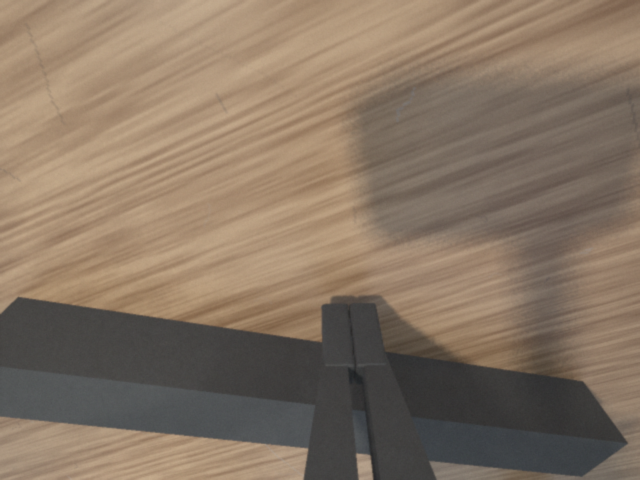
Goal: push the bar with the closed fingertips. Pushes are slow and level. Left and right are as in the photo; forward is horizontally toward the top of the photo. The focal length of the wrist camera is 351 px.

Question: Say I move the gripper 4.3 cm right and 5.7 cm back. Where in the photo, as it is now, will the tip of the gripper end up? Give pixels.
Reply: [444, 409]

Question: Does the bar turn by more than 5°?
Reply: Yes
